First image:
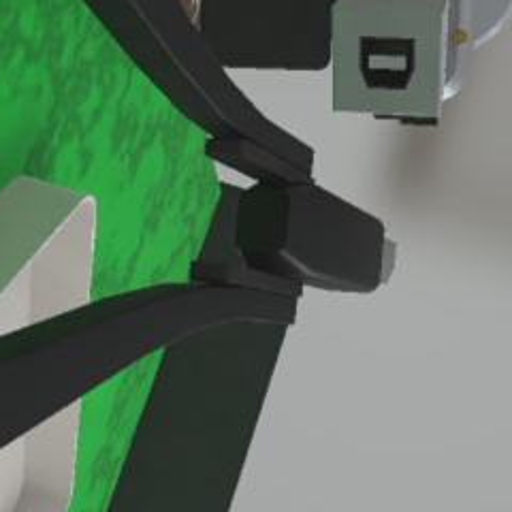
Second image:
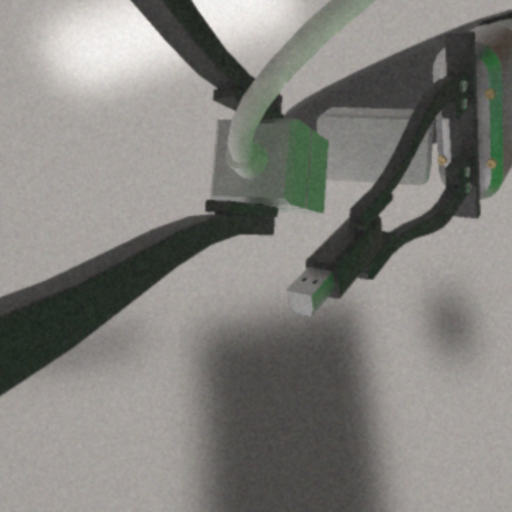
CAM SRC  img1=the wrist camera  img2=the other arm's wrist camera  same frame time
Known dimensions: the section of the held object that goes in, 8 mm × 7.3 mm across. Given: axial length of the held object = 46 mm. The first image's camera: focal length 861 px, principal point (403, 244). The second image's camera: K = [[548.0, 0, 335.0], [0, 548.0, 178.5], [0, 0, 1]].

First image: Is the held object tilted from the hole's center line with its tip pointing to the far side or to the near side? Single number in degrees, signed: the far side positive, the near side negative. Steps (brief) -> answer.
Tip at (373, 262)
30 mm back along its center line: (309, 238)
If it were straight, that would be at (349, 354)
The difference has a component of 79.9 px to the near side
At about 6.03 px/mm, that's 79.9 / 6.03 = 13.3 mm
Its rear end leans asin(13.3 / 30) = 26° that way, so its tip points to the far side
=> +26

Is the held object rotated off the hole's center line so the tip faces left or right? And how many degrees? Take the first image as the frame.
21 deg right

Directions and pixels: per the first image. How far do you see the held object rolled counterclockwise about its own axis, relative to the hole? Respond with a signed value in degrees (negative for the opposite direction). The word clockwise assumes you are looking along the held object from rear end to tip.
+3

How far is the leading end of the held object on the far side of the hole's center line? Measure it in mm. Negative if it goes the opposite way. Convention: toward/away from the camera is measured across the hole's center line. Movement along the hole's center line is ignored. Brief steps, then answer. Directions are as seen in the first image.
Tip at (373, 262), hole at (386, 63)
Gap along the axis ≈ 12.1 mm
Pushed straight in, it lands at (380, 234)
Its miss has a component of 164.1 px to the far side
Scale that way ≈ 5.22 px/mm
Offset = 164.1 / 5.22 = 31.4 mm
=> +31.4

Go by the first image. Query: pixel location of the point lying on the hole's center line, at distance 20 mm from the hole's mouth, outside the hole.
(373, 94)

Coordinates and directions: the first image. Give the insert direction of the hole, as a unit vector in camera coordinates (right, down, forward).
[0.08, -0.42, 0.90]

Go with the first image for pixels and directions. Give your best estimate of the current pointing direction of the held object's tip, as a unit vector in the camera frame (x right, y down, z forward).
[0.27, 0.14, 0.95]

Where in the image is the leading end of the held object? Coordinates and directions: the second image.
(300, 303)

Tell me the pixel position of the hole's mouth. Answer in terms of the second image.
(291, 176)

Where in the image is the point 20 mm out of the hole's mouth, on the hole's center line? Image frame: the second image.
(316, 186)

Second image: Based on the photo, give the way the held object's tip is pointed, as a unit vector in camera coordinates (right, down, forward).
[-0.47, 0.39, -0.79]

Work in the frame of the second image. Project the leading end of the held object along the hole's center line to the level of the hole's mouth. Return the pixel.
(283, 307)
